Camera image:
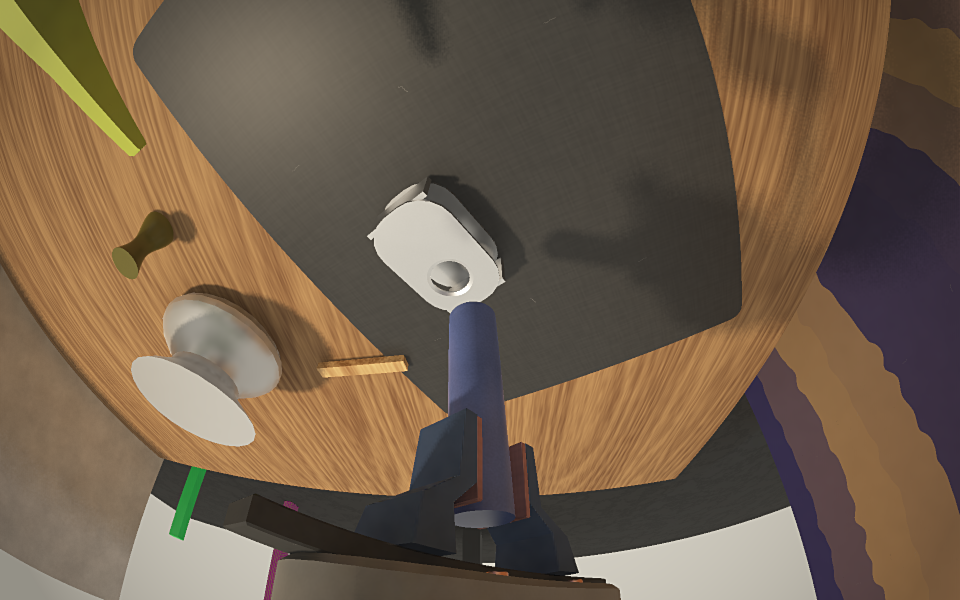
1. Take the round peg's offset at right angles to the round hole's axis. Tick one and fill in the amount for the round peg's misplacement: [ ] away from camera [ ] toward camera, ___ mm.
Toward camera, 14.3 mm
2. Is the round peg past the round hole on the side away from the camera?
No
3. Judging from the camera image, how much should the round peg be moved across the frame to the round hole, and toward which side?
11.8 mm toward the left
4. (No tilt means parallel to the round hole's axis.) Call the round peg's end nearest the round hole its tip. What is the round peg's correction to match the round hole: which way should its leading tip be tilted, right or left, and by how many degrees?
Right, 2 degrees
